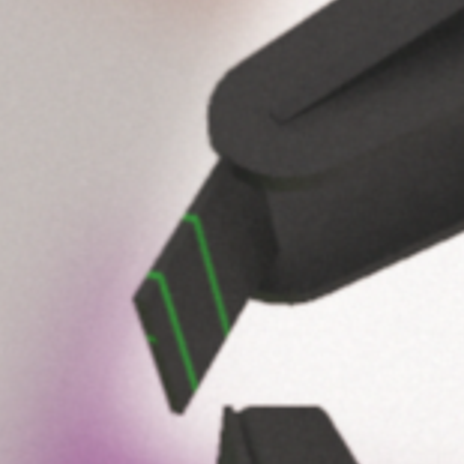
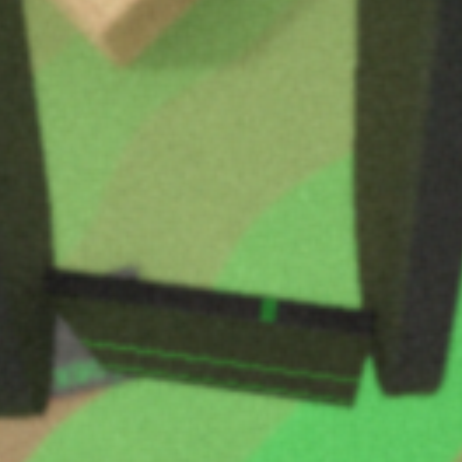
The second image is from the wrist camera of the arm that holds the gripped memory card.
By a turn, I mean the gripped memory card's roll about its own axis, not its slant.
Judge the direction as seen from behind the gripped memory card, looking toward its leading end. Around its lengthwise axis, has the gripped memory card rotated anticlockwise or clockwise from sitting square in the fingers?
Clockwise
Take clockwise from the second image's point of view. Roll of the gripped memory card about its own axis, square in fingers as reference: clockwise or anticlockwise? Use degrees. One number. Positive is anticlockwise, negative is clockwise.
-12.1
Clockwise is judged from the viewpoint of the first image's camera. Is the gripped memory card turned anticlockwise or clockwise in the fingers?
Anticlockwise
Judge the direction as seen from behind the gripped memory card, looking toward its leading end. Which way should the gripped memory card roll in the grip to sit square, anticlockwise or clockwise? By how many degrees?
12.1° anticlockwise
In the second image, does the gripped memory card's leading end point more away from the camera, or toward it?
Away
